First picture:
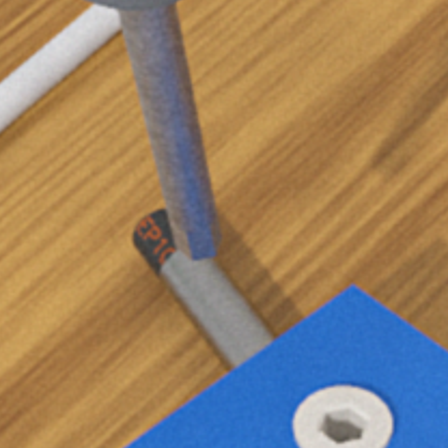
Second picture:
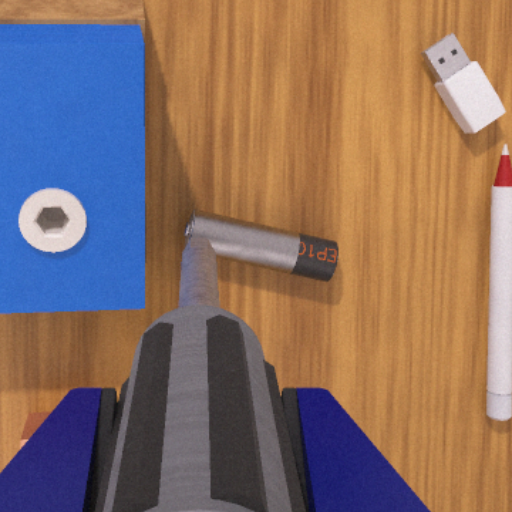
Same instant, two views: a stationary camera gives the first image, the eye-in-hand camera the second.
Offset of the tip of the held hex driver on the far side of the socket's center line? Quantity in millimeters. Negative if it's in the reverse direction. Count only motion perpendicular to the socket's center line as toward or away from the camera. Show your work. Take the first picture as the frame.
The first picture: tip at (199, 244), socket at (343, 423)
The second picture: tip at (199, 251), socket at (52, 221)
Let g be the gap along the axis, d the offset away from the first picture's camera, and s the offset to the right in the first picture
s ≈ -24.3 mm
In the first picture it looks 34.8 mm out along the axis: 0.63 g + 0.78 d + 0.05 s = 34.8
In the second picture it looks 39.0 mm across the axis (right is positive): 0.87 d - 0.49 s = 39.0
Solving: g = 18.6 mm, d = 31.1 mm
Final answer: +31.1
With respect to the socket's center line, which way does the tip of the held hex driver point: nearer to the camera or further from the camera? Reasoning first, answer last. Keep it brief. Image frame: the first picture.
Tip at (199, 244)
50 mm back along its center line: (159, 60)
If it were straight, that would be at (170, 23)
The difference has a component of 33.4 px nearer to the camera
At about 3.83 px/mm, that's 33.4 / 3.83 = 8.7 mm
Its rear end leans asin(8.7 / 50) = 10° that way, so its tip points further from the camera
Final answer: further
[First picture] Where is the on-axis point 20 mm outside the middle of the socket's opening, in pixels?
(341, 354)
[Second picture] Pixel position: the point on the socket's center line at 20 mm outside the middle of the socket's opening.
(47, 251)
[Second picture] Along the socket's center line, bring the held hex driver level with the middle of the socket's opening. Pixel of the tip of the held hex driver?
(192, 224)
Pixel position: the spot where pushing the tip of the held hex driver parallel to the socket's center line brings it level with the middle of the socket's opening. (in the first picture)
(208, 313)
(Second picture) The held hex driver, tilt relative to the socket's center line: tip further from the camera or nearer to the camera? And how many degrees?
further, 8°
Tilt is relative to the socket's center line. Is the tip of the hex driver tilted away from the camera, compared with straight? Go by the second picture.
Yes
